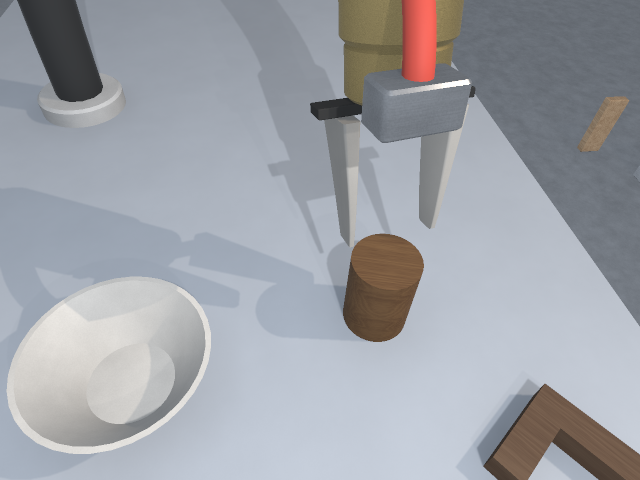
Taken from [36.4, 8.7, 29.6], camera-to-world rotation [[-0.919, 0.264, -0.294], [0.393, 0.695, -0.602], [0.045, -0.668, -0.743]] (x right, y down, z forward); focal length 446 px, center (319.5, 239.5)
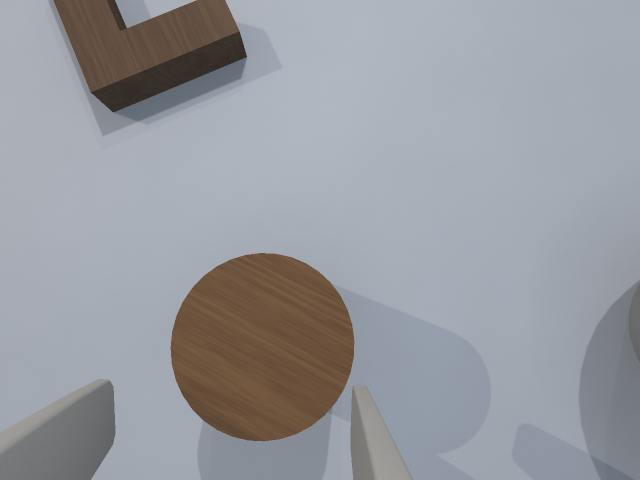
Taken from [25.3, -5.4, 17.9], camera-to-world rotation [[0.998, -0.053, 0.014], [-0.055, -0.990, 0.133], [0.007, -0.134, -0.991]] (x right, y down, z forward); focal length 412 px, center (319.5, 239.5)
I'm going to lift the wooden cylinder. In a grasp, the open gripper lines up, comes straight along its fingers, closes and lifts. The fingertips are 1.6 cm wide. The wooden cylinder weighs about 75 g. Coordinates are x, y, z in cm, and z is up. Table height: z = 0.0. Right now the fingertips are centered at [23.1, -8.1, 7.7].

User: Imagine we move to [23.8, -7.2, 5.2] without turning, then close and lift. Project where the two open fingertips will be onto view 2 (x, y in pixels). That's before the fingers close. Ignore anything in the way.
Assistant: [177, 355] and [363, 359]

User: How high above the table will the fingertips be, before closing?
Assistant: 5.2 cm

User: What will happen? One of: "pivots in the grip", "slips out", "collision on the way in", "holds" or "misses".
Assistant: holds
